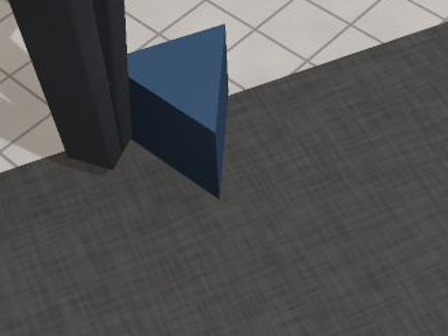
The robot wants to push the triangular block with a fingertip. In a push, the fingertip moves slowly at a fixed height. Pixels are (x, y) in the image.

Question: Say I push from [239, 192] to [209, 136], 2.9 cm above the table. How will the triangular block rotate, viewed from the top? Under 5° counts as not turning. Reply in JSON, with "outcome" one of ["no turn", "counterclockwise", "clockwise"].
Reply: {"outcome": "no turn"}
